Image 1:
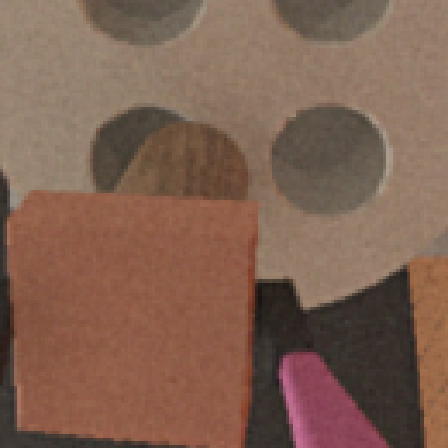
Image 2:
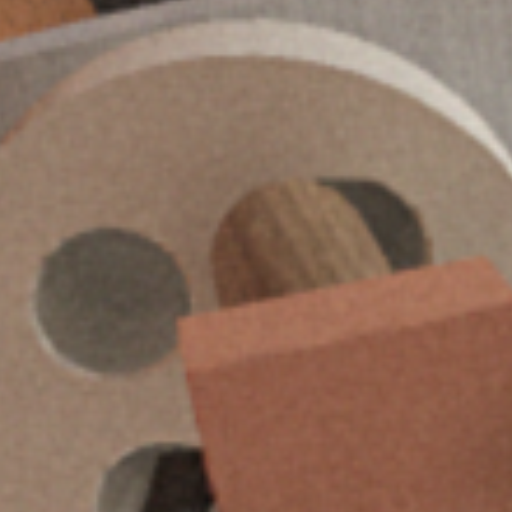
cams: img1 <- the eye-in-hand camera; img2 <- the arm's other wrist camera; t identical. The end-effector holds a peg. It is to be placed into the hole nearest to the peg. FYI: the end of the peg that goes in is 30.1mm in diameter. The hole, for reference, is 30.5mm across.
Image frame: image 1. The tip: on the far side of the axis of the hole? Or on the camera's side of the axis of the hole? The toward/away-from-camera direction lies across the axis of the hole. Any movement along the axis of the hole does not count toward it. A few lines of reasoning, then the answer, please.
Image 1: tip at [190, 178], hole at [149, 165]
Image 2: tip at [290, 256], hole at [347, 257]
Let g be the gap along the axis, d the offset away from image 1's camera, and s the offset to the right in image 1
s ≈ 10.6 mm
In image 1 it looks 2.1 mm out along the axis: 0.33 g + 0.94 d - 0.06 s = 2.1
In image 2 it looks -1.4 mm out along the axis: 0.33 g - 0.95 d = -1.4
Solving: g = 2.1 mm, d = 2.2 mm
So: far side

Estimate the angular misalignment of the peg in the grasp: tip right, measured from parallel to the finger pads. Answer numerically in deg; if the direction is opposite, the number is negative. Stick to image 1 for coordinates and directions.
10

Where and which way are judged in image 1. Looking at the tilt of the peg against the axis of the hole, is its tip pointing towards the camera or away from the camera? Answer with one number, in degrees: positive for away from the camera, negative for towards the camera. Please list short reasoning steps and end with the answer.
Tip at [190, 178]
50 mm back along its center line: [161, 253]
If it were straight, that would be at [191, 258]
The difference has a component of 3.0 px towards the camera
At about 4.35 px/mm, that's 3.0 / 4.35 = 0.7 mm
Its tail end leans asin(0.7 / 50) = 1° that way, so its tip points away from the camera
So: 1

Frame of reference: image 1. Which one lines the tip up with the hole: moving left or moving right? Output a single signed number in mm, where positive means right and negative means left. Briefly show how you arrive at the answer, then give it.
Tip at [190, 178], hole at [149, 165]
Gap along the axis ≈ 2.0 mm
Pushed straight in, it lands at [190, 175]
Its miss has a component of 41.4 px right
Scale that way ≈ 3.9 px/mm
Offset = 41.4 / 3.9 = 10.6 mm
So: -10.6

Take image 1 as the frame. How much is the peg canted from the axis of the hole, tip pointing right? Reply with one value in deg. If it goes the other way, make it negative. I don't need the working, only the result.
7
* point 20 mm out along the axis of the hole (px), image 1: [146, 192]
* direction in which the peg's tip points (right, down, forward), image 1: [0.19, -0.40, 0.90]
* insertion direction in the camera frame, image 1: [0.07, -0.43, 0.90]
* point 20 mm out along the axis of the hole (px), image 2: [352, 294]
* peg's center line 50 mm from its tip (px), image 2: [331, 360]
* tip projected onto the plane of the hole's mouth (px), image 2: [290, 253]

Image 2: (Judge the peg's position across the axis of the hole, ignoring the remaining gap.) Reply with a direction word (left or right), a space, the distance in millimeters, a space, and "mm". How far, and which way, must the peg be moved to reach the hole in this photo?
right 10.7 mm

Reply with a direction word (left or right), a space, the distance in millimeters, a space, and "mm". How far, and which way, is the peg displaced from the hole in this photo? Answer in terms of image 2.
left 10.7 mm
